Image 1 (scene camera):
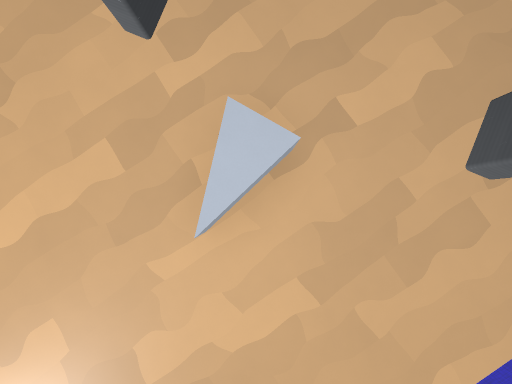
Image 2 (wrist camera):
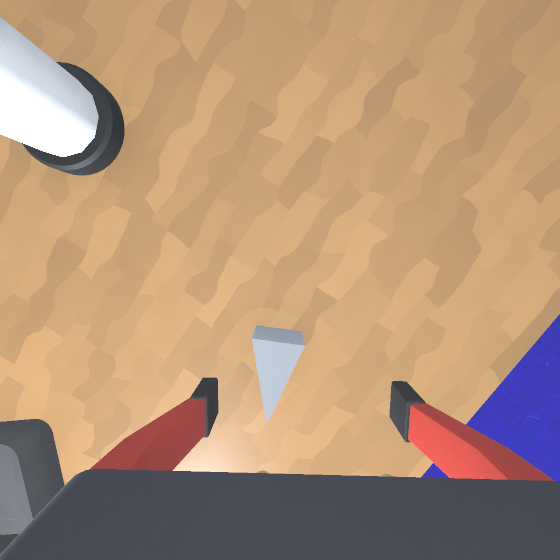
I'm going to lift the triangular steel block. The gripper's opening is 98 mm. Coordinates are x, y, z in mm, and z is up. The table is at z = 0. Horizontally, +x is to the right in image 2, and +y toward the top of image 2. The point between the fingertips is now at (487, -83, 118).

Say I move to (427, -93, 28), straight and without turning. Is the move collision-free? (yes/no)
no

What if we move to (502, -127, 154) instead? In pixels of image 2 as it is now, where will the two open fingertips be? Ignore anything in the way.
(234, 532) and (452, 539)

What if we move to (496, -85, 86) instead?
(242, 372) and (384, 375)

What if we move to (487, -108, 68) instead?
(235, 388) and (361, 391)

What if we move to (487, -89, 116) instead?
(219, 403) and (388, 407)
